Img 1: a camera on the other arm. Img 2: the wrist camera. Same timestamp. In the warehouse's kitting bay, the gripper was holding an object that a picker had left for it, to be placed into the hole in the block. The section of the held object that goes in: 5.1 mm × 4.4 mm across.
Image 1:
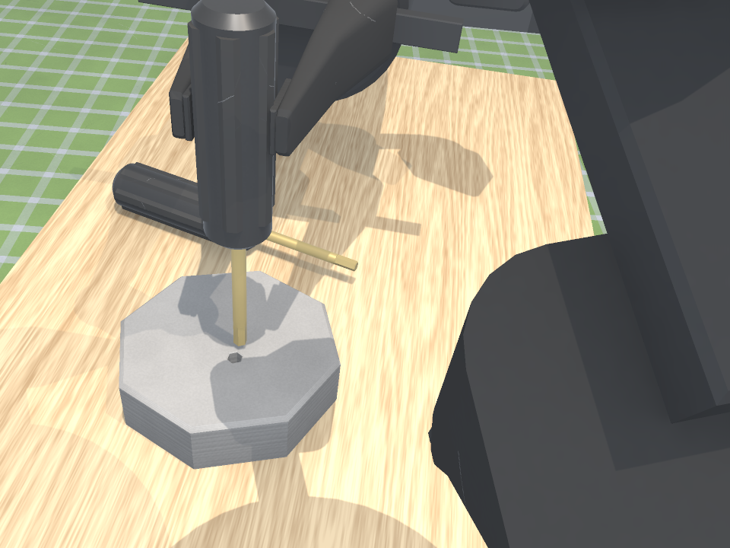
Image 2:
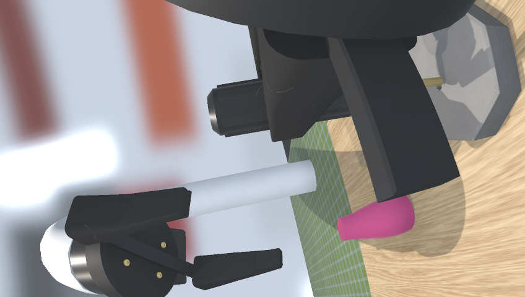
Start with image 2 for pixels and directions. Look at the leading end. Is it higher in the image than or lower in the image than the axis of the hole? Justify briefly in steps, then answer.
Leading end at (440, 81), hole at (438, 85)
Gap along the axis ≈ 2.2 mm
Pushed straight in, it lands at (443, 81)
Its miss has a component of 4.0 px toward the top of the picture
Scale that way ≈ 1.71 px/mm
Offset = 4.0 / 1.71 = 2.3 mm
Answer: higher
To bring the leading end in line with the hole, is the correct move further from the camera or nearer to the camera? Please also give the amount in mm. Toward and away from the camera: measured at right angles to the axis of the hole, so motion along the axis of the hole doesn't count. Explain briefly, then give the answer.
Image 2: leading end at (440, 81), hole at (438, 85)
Image 1: leading end at (240, 342), hole at (234, 357)
Let g be the gap along the axis, d the offset away from image 2's camera, and s the offset downward in image 2
s ≈ -2.4 mm
In image 2 it looks -1.8 mm out along the axis: 0.76 g + 0.65 d + 0.01 s = -1.8
In image 1 it looks 5.6 mm out along the axis: 0.67 g - 0.52 d - 0.53 s = 5.6
Solving: g = 2.3 mm, d = -5.4 mm
Answer: further, 5.4 mm
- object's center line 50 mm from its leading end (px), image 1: (238, 238)
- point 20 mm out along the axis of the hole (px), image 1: (233, 319)
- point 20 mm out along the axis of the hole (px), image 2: (412, 88)
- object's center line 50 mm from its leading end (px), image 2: (367, 89)
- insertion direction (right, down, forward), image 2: [0.98, -0.17, 0.08]
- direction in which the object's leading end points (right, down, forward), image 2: [0.98, -0.17, 0.08]
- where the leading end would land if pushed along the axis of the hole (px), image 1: (240, 346)
